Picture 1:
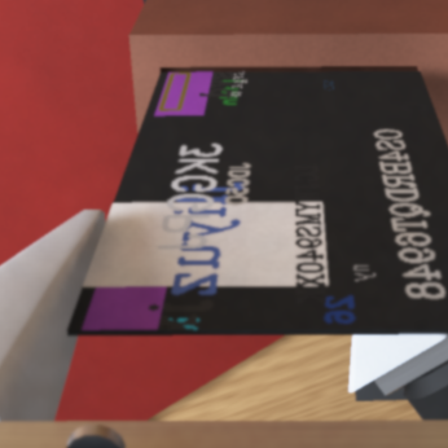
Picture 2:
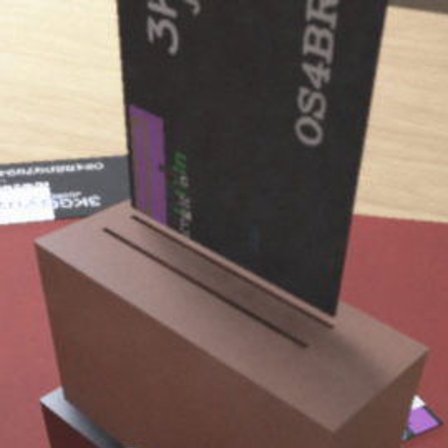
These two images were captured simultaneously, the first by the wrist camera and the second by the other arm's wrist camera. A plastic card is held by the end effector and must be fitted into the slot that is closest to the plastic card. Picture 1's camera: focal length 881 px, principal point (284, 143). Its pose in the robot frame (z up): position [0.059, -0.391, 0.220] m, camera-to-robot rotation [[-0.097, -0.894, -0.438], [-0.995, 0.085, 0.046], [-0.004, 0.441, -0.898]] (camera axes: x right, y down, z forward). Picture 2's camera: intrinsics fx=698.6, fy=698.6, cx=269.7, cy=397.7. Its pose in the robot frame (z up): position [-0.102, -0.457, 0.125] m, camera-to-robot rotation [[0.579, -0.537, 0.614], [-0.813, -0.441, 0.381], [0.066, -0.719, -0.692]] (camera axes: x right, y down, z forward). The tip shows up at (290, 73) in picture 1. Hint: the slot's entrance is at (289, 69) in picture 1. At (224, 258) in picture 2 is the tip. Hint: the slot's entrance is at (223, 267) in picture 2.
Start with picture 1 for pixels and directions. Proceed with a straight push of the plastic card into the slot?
Yes. It's lined up and straight, so slide it straight in.

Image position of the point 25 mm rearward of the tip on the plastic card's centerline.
(290, 123)

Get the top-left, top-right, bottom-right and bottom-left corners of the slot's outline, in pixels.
(163, 67), (415, 65), (415, 72), (164, 73)

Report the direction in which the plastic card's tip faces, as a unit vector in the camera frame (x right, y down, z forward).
[0.00, -0.43, 0.90]

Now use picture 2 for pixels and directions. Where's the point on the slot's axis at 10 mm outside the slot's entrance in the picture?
(224, 222)

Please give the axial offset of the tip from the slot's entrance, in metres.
0.0022

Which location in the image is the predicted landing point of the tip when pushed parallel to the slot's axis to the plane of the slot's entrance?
(224, 267)

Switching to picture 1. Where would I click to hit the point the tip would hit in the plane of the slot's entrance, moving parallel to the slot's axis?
(290, 69)
